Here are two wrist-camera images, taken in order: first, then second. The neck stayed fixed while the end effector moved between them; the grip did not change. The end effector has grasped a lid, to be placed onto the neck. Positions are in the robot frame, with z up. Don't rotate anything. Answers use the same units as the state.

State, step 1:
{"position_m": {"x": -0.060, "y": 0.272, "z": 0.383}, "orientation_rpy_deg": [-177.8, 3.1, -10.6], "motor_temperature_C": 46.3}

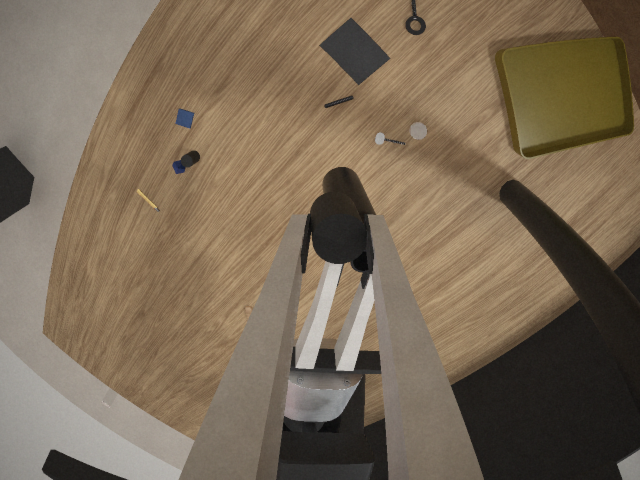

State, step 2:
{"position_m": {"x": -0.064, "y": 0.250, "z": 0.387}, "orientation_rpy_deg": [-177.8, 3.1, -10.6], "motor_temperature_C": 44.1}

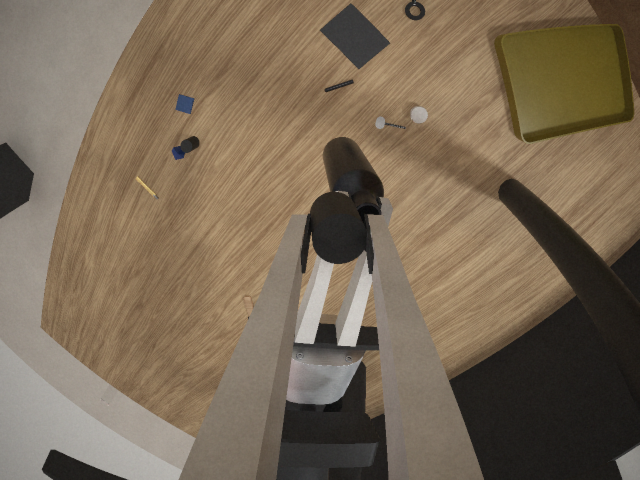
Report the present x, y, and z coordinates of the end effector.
{"x": -0.064, "y": 0.250, "z": 0.387}
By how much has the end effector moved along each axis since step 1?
{"x": -0.004, "y": -0.022, "z": 0.004}
